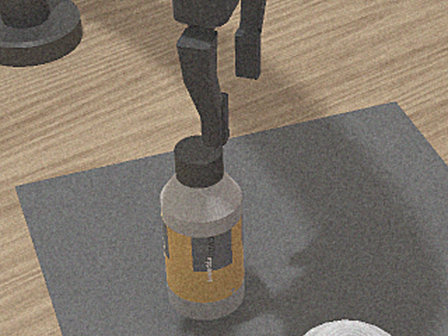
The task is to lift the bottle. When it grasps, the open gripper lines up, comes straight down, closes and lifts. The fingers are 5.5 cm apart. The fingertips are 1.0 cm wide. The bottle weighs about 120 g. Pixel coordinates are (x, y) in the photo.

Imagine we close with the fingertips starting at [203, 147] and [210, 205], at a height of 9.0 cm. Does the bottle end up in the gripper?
Yes.
